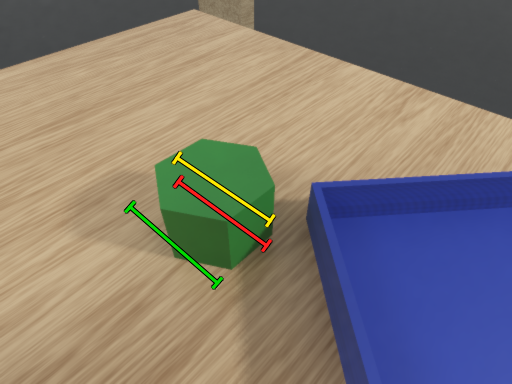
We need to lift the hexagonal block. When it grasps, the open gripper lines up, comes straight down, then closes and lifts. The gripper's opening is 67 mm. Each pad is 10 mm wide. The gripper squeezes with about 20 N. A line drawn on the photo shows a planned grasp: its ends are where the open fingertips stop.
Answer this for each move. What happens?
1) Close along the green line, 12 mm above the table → It slips out as the fingers close.
